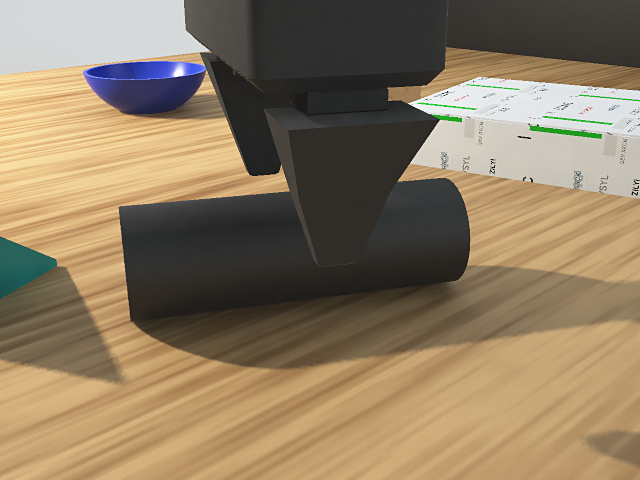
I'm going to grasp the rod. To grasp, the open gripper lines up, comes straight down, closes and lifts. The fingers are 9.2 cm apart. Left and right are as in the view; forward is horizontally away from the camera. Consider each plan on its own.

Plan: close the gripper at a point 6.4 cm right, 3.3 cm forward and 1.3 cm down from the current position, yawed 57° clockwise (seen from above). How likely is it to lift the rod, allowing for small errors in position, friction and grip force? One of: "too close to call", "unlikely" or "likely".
unlikely

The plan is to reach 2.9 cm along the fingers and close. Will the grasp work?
Yes.

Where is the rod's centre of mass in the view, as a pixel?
[294, 245]

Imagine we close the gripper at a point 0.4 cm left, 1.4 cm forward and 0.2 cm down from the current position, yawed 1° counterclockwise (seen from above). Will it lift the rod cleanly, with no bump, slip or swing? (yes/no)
no

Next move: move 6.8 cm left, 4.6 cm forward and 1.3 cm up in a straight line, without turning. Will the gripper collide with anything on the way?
No.

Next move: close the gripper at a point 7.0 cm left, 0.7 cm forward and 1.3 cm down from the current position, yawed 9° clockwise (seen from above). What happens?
A finger catches its edge, and pushes it aside.
